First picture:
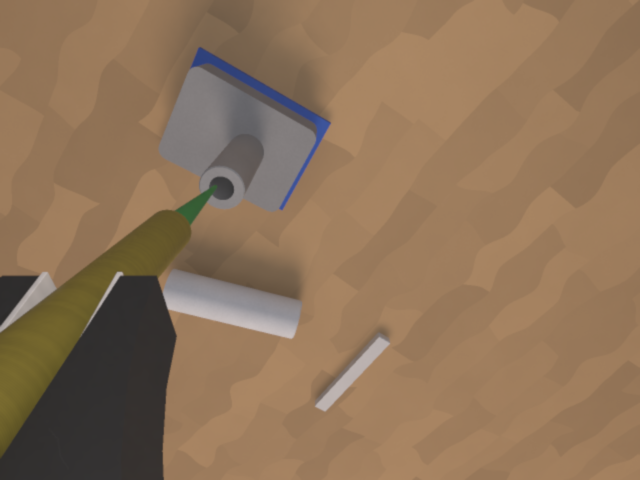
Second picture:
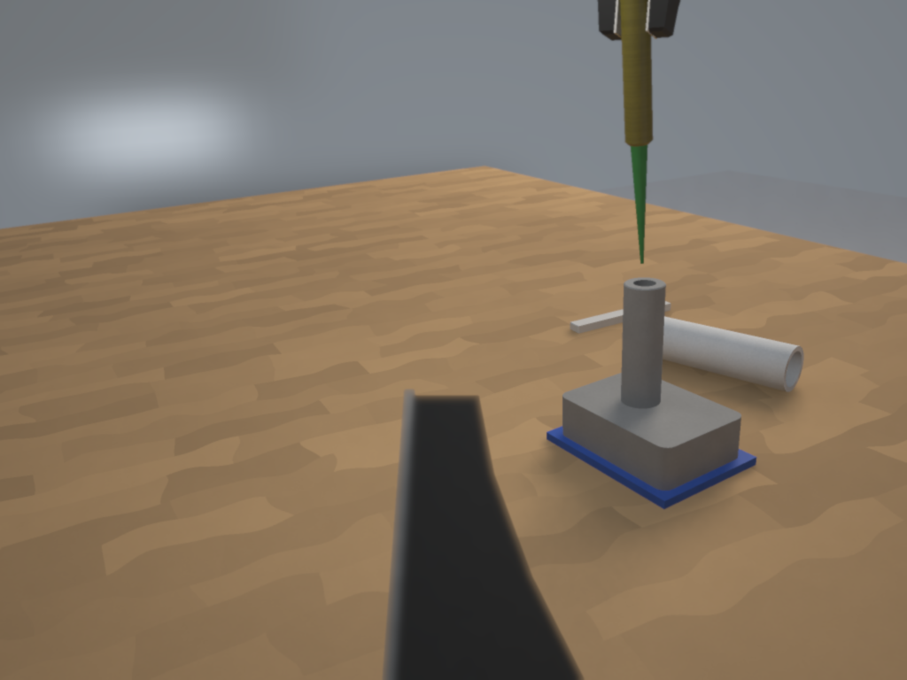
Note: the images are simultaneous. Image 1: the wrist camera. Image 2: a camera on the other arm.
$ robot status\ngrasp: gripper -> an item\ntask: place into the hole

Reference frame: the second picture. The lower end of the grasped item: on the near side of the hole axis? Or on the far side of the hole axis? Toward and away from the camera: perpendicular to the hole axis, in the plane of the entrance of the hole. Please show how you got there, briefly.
The second picture: tip at (642,263), hole at (644,283)
The first picture: tip at (215,186), hole at (221,188)
Let g be the gap along the axis, d the offset away from the second picture's camera, and s the offset to the right in the second picture
s ≈ -1.1 mm
In the second picture it looks 6.9 mm out along the axis: 0.96 g + 0.29 d = 6.9
In the first picture it looks -1.8 mm across the axis (right is positive): 0.78 d - 0.63 s = -1.8
Solving: g = 8.2 mm, d = -3.2 mm
=> near side
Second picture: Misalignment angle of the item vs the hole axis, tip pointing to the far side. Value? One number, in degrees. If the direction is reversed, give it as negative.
+6
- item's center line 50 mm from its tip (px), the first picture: (158,241)
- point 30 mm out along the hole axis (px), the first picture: (196,226)
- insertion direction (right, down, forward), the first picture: [0.00, -0.44, 0.90]
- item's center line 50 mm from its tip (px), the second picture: (638,118)
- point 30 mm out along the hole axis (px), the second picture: (647,199)
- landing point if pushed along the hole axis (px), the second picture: (641,285)
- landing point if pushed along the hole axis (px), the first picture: (221,178)
